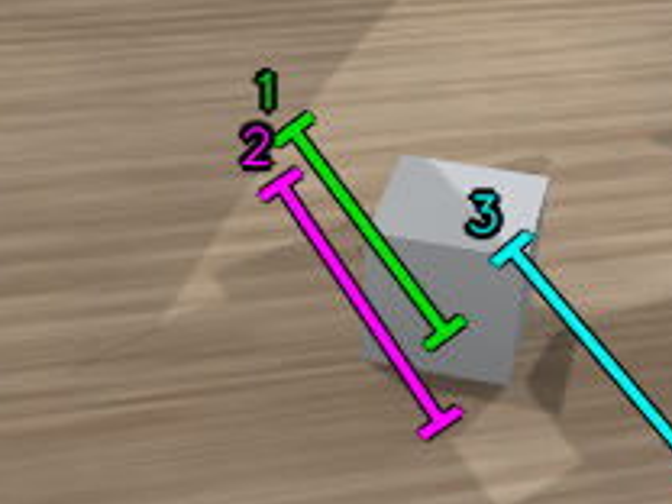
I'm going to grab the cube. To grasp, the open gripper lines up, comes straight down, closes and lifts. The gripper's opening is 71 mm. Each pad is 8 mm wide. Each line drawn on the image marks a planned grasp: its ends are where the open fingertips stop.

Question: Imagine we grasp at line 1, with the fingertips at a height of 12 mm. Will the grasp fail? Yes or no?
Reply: Yes
